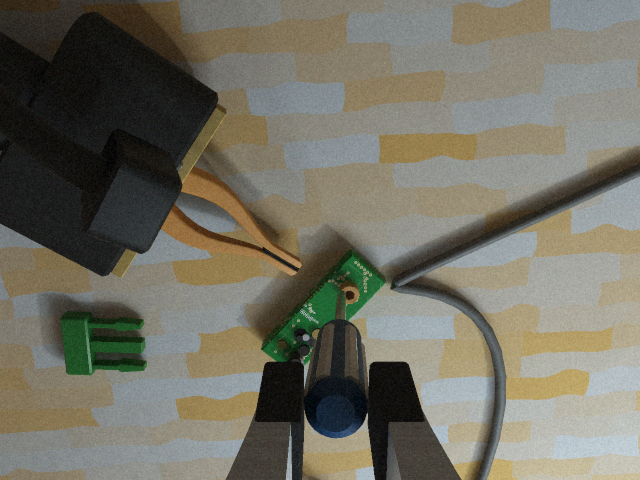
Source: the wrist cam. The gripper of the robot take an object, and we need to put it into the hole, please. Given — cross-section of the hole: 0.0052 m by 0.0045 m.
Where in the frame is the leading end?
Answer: (341,294)
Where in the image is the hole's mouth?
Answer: (349,295)
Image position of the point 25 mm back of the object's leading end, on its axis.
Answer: (340,306)
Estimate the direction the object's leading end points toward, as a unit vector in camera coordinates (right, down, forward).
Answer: [0.05, -0.11, 0.99]
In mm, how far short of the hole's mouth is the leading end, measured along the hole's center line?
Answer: 13.6 mm
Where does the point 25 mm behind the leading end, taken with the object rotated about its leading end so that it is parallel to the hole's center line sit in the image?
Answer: (343,316)
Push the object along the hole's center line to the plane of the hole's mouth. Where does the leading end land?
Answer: (340,283)
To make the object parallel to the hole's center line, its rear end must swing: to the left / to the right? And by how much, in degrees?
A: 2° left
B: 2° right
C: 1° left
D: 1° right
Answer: B
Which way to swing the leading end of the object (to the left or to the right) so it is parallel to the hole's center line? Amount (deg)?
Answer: left, 2°
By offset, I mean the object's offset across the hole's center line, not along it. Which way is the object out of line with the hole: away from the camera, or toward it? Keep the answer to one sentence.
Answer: It is out of line toward the camera.
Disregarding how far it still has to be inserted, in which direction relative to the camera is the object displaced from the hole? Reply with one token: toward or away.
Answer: toward
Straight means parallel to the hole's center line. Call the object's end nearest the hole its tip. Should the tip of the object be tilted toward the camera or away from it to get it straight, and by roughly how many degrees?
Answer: Toward the camera, 11°
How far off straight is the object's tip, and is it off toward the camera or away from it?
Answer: 11°, away from the camera
